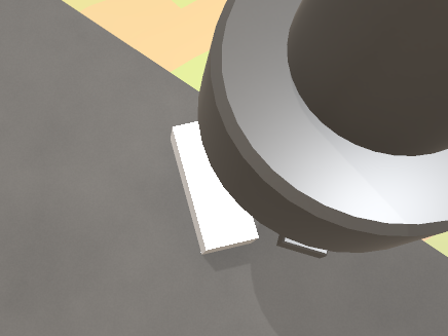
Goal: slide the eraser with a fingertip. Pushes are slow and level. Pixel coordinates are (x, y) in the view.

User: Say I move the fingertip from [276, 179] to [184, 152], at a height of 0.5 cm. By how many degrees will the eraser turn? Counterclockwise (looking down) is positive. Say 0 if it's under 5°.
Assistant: 38
